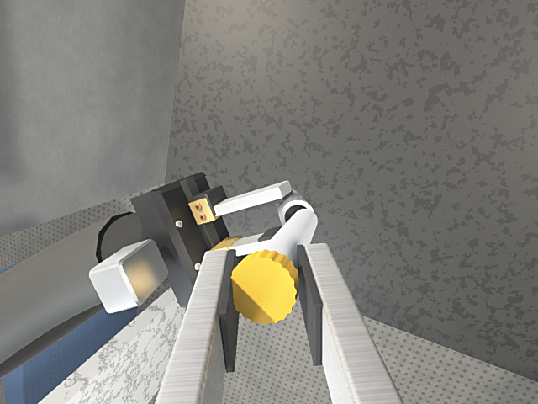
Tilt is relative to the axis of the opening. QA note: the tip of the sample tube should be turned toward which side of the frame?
Left
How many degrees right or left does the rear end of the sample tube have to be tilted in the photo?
15° right.
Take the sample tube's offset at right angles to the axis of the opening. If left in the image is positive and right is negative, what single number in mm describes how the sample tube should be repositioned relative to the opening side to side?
+4.3 mm
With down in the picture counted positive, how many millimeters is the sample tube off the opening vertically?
1.4 mm
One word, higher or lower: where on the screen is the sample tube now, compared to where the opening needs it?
lower
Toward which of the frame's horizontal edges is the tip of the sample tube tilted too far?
Toward the bottom edge
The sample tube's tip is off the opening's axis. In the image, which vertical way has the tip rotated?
Down
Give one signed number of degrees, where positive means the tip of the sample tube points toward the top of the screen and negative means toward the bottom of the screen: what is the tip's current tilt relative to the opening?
-3
